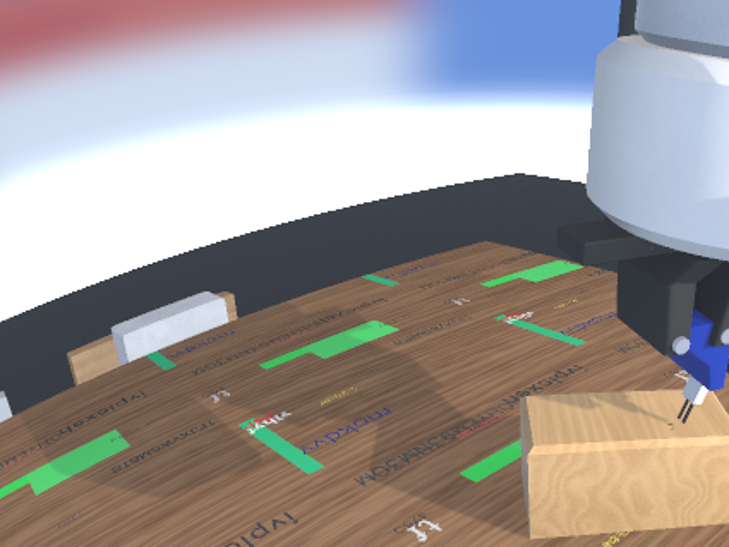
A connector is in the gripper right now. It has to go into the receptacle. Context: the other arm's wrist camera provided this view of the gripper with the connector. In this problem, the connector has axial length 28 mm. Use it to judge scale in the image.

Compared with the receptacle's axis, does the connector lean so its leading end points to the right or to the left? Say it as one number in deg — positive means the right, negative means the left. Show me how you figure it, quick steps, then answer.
Leading end at (680, 420)
10 mm back along its center line: (694, 393)
If it were straight, that would be at (683, 391)
The difference has a component of 10.8 px to the right
At about 3.3 px/mm, that's 10.8 / 3.3 = 3.3 mm
Its top leans asin(3.3 / 10) = 19° that way, so its leading end points to the left
Answer: -19
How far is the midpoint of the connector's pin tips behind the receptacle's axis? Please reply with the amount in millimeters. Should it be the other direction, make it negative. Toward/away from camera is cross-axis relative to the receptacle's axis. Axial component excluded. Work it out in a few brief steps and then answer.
Leading end at (680, 420), receptacle at (670, 426)
Gap along the axis ≈ 1.8 mm
Pushed straight in, it lands at (680, 425)
Its miss has a component of 1.3 px away from the viewer
Scale that way ≈ 1.53 px/mm
Offset = 1.3 / 1.53 = 0.8 mm
Answer: +0.8
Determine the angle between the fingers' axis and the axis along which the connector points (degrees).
21 degrees
